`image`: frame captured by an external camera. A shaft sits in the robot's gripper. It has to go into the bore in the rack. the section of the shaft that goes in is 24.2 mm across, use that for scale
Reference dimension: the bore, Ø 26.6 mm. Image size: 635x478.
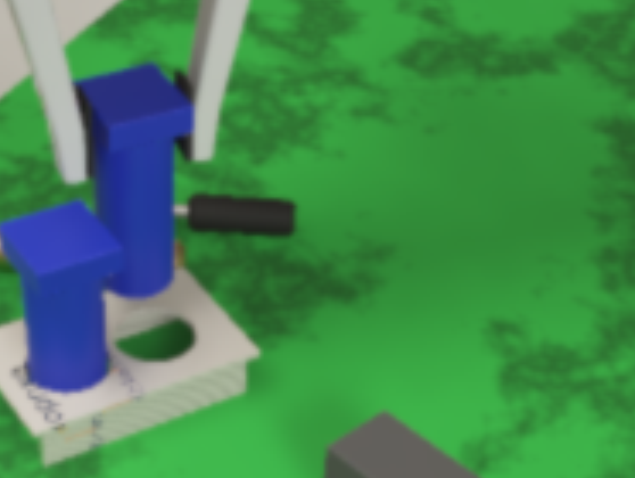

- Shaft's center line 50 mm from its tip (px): (132, 139)
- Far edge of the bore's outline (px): (154, 308)
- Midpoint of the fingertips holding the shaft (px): (135, 160)
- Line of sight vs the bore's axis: 50°
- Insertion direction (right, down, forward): [-0.06, 0.71, 0.70]
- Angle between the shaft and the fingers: 0°
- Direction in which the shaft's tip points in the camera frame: [-0.06, 0.71, 0.70]
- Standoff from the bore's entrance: 12 mm
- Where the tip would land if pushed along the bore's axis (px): (136, 304)
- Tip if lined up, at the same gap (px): (154, 305)

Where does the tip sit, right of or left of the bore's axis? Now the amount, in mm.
Left, 6 mm

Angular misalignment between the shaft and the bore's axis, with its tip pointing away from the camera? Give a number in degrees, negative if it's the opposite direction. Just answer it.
0

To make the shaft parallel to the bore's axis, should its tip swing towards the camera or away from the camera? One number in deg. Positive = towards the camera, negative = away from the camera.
0

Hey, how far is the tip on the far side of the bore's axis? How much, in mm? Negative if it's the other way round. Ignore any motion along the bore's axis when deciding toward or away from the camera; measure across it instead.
15
